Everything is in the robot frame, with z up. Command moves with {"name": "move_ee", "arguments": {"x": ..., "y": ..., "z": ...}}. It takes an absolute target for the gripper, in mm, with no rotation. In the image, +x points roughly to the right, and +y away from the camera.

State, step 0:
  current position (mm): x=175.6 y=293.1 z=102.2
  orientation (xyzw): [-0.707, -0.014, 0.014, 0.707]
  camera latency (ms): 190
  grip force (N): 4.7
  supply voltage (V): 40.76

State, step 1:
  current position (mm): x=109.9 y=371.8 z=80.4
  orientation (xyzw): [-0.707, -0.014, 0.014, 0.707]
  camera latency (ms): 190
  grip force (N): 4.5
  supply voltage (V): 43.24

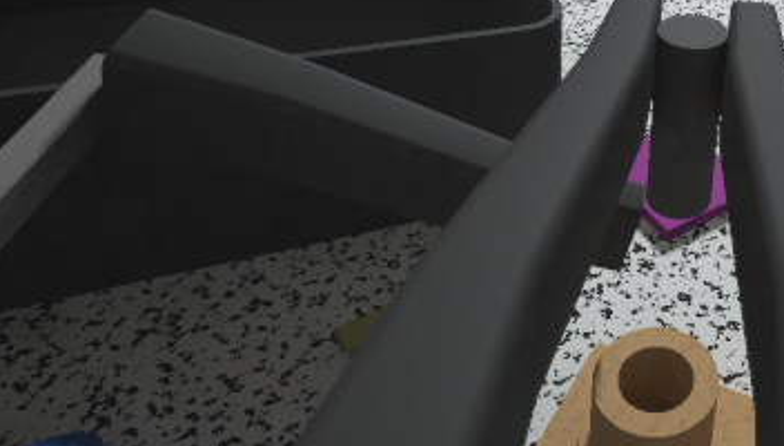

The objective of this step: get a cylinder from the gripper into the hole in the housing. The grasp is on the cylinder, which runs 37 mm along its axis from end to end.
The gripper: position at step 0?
x=175.6 y=293.1 z=102.2

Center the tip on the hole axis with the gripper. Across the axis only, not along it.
{"name": "move_ee", "arguments": {"x": 109.9, "y": 354.4, "z": 80.4}}

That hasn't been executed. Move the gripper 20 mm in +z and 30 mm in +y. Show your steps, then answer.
Now at x=109.9 y=371.8 z=80.4
Move by x=0.0 y=30.0 z=20.0
x: 109.9 + 0.0 = 109.9
y: 371.8 + 30.0 = 401.8
z: 80.4 + 20.0 = 100.4
Answer: {"name": "move_ee", "arguments": {"x": 109.9, "y": 401.8, "z": 100.4}}
